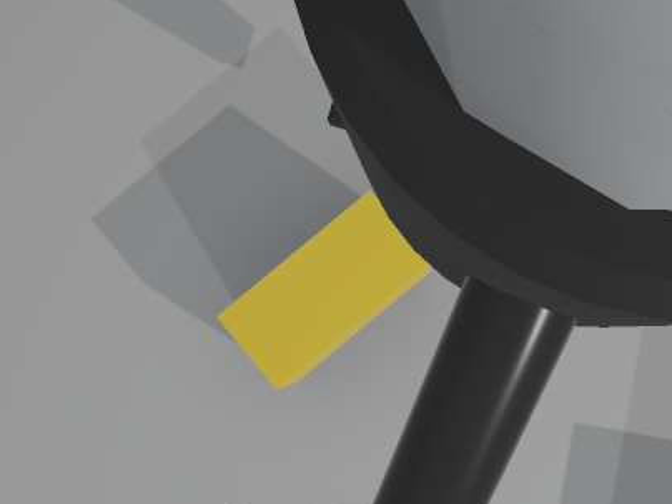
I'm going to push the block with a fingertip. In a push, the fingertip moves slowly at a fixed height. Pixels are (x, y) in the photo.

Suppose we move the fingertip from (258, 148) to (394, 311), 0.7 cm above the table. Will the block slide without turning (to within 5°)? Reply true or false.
false
